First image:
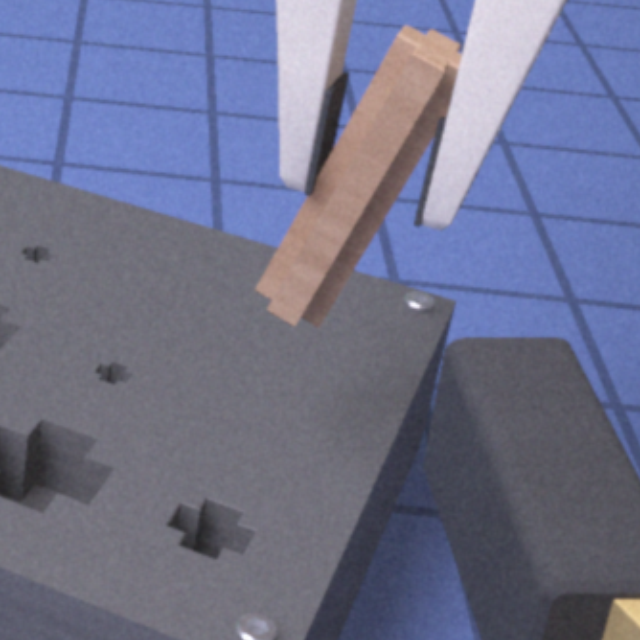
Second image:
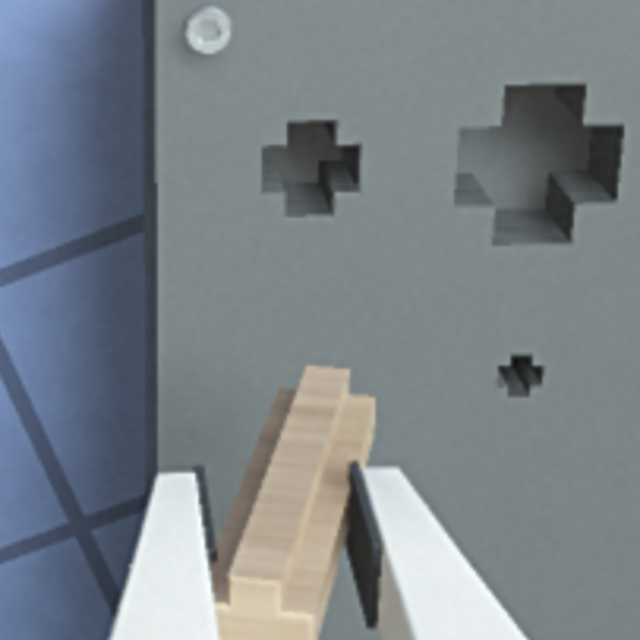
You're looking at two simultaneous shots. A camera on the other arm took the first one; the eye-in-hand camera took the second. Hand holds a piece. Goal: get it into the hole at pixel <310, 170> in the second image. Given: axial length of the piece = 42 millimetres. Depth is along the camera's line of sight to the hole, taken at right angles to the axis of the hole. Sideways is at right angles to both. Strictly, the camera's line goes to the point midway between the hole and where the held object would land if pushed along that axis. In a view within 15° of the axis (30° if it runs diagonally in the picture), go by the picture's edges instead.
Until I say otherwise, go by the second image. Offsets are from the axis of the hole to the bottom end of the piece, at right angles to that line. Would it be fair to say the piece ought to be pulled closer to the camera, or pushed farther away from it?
pulled
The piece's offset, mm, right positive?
-7.3 mm
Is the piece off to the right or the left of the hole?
It's off to the left.
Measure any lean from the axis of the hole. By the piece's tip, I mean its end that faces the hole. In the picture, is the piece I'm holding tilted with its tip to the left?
No
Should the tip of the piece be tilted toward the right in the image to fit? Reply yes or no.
no
